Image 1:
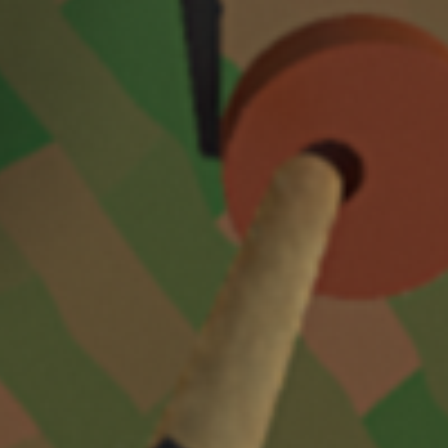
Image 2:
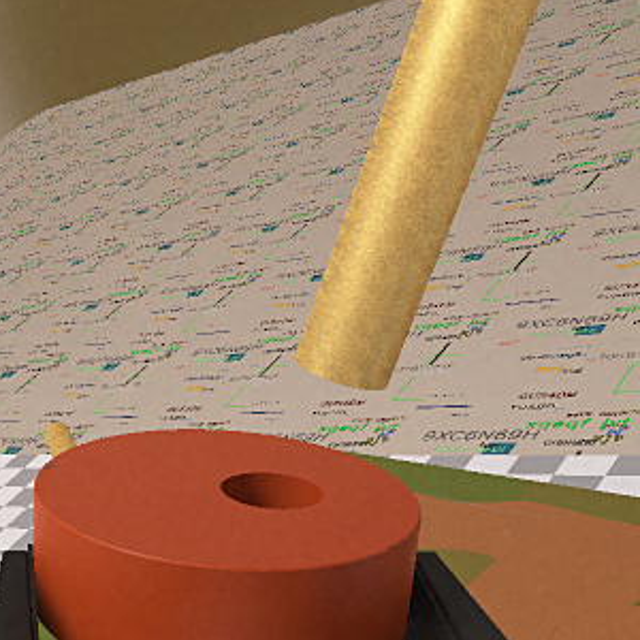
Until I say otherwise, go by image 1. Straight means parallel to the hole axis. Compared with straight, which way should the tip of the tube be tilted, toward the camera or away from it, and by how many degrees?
Toward the camera, 7°

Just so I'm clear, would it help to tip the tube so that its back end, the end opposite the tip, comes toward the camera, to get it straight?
No

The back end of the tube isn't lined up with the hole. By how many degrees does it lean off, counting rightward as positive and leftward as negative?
-11°

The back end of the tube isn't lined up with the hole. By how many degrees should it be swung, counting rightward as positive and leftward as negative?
+11°

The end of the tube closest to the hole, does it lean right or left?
It leans right.

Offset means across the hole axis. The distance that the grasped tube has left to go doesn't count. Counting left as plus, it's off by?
4 mm

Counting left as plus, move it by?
-4 mm

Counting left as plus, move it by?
-4 mm

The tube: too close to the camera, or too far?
Too close

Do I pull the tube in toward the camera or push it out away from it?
Push it out away from the camera, 6 mm.

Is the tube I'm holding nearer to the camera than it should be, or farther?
It's nearer than it should be.
